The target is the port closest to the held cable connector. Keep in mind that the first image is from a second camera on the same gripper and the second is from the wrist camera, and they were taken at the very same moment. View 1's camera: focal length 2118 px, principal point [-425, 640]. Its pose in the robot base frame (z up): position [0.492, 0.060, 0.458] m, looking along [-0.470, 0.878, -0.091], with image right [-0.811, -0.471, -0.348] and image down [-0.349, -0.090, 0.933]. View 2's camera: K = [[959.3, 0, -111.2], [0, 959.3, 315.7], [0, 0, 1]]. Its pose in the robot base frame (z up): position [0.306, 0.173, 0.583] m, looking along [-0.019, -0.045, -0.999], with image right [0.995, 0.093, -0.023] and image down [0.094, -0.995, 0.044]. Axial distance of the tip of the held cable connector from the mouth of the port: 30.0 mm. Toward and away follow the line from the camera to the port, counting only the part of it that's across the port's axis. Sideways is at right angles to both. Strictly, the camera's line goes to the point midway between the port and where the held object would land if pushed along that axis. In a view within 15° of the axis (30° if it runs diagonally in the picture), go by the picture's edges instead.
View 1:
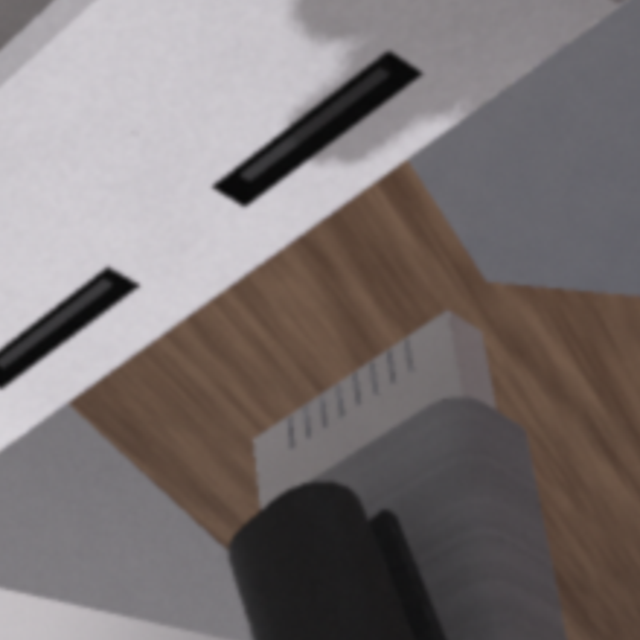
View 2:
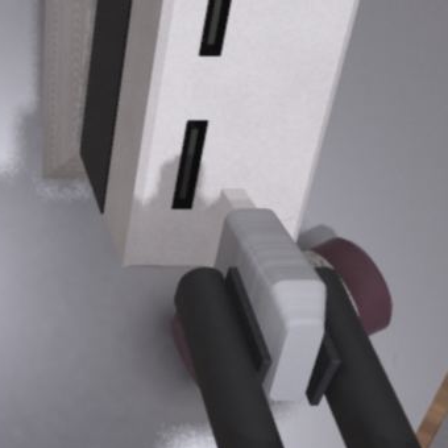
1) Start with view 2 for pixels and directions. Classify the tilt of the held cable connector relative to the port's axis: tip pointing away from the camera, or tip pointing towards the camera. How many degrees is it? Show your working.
Tip at [221, 235]
30 mm back along its center line: [274, 326]
If it were straight, that would be at [270, 322]
The difference has a component of 5.4 px away from the camera
At about 4.9 px/mm, that's 5.4 / 4.9 = 1.1 mm
Its back end leans asin(1.1 / 30) = 2° that way, so its tip points towards the camera
Answer: towards, 2 deg
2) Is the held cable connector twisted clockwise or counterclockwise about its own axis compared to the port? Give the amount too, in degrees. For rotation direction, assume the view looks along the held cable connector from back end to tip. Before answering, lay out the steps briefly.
Across its tip, its midline runs from [210, 235] to [232, 235]
Matched to the port, that would run from [210, 235] to [232, 235]
So it's rolled about 0°
Answer: 0 deg
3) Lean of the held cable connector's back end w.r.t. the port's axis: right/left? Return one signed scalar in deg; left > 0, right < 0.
0
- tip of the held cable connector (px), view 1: [363, 385]
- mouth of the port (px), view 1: [313, 132]
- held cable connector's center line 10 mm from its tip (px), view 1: [376, 478]
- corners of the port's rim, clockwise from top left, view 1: [209, 187], [388, 49], [425, 73], [244, 208]
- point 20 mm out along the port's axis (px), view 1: [335, 297]
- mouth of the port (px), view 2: [189, 165]
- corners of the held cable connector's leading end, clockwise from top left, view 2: [221, 187], [243, 187], [221, 280], [201, 280]
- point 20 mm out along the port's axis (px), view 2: [213, 207]
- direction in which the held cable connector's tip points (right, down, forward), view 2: [0.00, -0.56, 0.83]
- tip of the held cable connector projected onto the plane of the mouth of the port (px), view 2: [184, 170]
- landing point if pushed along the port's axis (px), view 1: [328, 130]
